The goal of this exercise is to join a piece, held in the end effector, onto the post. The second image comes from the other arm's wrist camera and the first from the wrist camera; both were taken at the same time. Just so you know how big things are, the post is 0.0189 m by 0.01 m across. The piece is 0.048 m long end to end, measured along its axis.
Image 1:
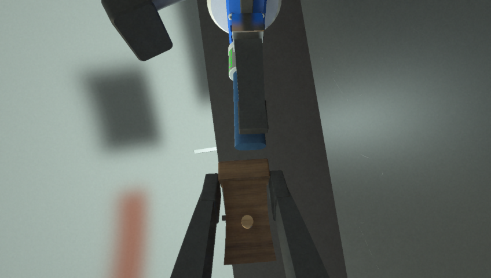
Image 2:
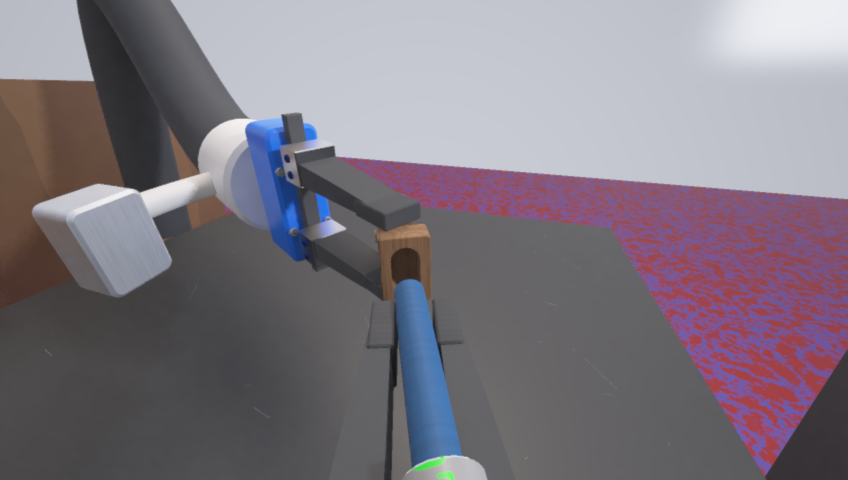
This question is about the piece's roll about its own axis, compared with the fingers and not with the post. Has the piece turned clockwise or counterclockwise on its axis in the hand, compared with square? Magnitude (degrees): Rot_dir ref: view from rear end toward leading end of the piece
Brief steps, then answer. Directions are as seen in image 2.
Across its leading end, its midline runs from (380, 274) to (431, 268)
Square in the fingers, that would run from (380, 274) to (431, 268)
So it's rolled about 0°
Answer: 0°

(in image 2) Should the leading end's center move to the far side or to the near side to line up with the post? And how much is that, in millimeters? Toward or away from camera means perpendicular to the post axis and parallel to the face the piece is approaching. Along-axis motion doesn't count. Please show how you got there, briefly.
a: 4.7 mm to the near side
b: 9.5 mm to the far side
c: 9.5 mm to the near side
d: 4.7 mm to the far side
Image 2: leading end at (406, 271), post at (409, 302)
Image 1: leading end at (243, 165), post at (250, 146)
Let g be the gap along the axis, d the offset away from image 2's camera, and s the offset to the right in image 2
s ≈ 0.7 mm
In image 2 it looks 11.1 mm out along the axis: 0.63 g - 0.78 d = 11.1
In image 1 it looks 10.7 mm out along the axis: 0.91 g + 0.06 d + 0.41 s = 10.7
Solving: g = 11.8 mm, d = -4.7 mm
Answer: d
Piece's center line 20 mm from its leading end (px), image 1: (245, 201)
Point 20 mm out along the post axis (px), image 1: (252, 179)
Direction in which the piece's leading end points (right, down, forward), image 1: [-0.07, -0.88, 0.47]
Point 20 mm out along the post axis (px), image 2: (404, 270)
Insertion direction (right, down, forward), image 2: [0.14, 0.47, -0.87]
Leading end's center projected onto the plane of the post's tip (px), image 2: (409, 291)
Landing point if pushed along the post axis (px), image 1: (242, 147)
